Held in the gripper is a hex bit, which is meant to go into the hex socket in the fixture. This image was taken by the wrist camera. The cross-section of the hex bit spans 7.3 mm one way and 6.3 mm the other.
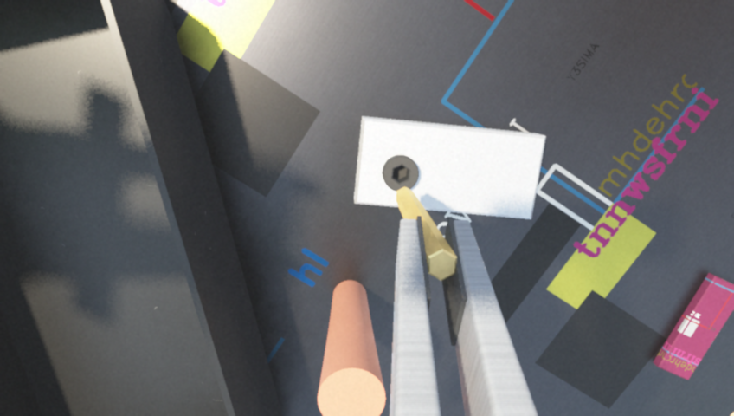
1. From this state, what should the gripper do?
Roll the hex bit 4.4 degrees clockwise, as seen from its tail end. Shift the hex bit 1 mm right and 3 mm toward the top of the picture. Then slide it straight in.
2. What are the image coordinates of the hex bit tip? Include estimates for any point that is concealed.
(404, 195)
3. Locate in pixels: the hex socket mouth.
(400, 174)
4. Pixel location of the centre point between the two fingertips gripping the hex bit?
(430, 240)
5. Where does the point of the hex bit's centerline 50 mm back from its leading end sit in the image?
(422, 228)
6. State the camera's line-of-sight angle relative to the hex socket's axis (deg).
11.6 degrees
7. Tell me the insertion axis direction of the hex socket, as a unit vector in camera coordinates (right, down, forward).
[-0.04, -0.22, 0.97]
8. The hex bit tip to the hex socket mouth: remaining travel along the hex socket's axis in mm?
Can't tell exactly when looking along the axis: about 10 to 34 mm. A side view would settle it.
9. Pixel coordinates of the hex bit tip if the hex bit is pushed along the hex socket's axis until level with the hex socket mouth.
(397, 182)
